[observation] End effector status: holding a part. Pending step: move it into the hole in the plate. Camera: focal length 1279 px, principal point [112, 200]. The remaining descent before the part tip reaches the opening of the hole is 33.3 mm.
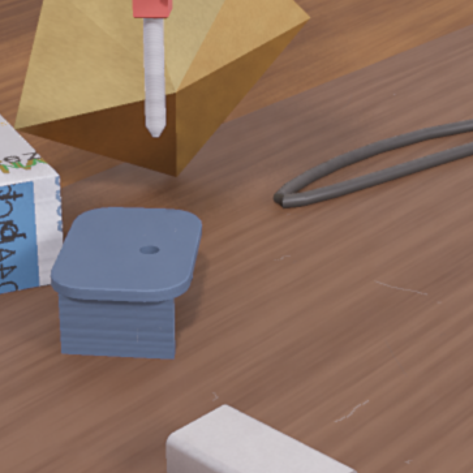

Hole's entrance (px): [149, 250]
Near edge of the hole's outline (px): [149, 254]
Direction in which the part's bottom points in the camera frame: [0.04, 0.92, 0.38]
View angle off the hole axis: 65°
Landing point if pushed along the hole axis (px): [158, 253]
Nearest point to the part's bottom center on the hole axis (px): [146, 132]

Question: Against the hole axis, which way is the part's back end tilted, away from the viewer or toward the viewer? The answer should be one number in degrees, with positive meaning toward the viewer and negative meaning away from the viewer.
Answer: 0

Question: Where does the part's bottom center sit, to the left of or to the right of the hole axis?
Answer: Right

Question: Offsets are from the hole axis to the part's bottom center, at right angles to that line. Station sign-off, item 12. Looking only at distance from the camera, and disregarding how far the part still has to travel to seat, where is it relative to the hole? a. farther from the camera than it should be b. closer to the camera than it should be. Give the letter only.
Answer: b
